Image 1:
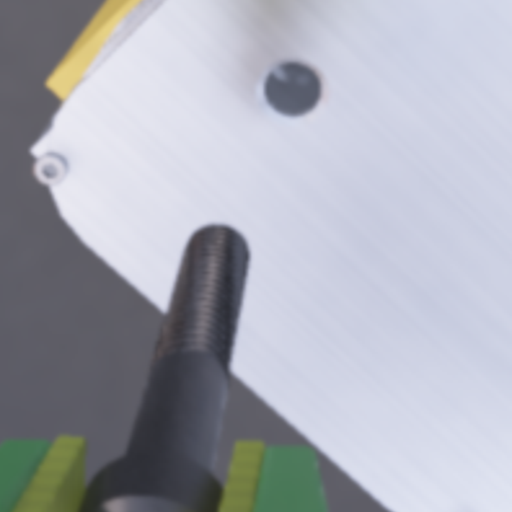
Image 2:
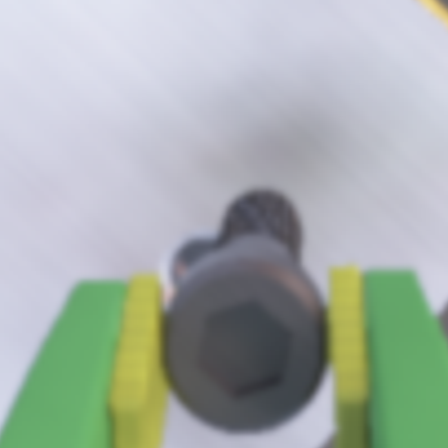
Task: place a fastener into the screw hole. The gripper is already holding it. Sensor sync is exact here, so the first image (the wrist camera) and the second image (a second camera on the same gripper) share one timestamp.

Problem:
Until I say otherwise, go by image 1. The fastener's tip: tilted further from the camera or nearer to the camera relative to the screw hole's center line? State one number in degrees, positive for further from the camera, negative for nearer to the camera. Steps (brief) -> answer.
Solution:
If it were straight, the fastener would be seen about 30° from end-on
It's seen about 30° from end-on
Its rear end leans 30 - 30 = 0°
Answer: 0
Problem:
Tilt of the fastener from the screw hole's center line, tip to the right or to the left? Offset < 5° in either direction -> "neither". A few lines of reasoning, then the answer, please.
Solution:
Tip at [217, 251]
30 mm back along its center line: [180, 415]
If it were straight, that would be at [180, 415]
The difference has a component of 0.0 px to the left
At about 10.92 px/mm, that's 0.0 / 10.92 = 0.0 mm
Its rear end leans asin(0.0 / 30) = 0° that way
Answer: neither
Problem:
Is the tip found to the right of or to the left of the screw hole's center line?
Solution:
Left
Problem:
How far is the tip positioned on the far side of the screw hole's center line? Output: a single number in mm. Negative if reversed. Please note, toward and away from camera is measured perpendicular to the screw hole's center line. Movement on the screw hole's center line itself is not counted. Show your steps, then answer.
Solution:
Tip at [217, 251], screw hole at [292, 92]
Gap along the axis ≈ 27.2 mm
Pushed straight in, it lands at [239, 154]
Its miss has a component of 71.0 px further from the camera
Scale that way ≈ 6.66 px/mm
Offset = 71.0 / 6.66 = 10.7 mm
Answer: 10.7
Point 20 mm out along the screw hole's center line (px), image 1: [284, 152]
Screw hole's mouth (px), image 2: [204, 276]
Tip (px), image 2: [262, 228]
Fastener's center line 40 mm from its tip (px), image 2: [248, 322]
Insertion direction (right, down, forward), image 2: [0.03, 0.09, 1.00]
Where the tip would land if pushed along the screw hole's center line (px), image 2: [268, 185]
